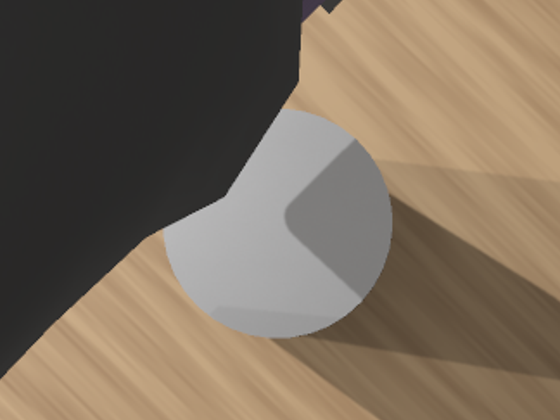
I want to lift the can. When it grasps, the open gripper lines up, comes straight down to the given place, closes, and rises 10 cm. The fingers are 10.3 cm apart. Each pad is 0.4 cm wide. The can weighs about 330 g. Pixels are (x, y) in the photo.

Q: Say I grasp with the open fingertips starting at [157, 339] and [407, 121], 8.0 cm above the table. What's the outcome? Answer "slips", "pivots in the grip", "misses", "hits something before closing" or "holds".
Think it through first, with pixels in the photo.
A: Way in: clear.
The fingers overlap it by 4.2 cm from their tips.
Width at the pads: 6.5 cm
Once gripped, the pads press on it head-on.
Weight: about 330 g
Center of mass: [285, 232], 0.0 cm horizontally from the middle of where it's gripped
The pads can hold that.
Answer: holds
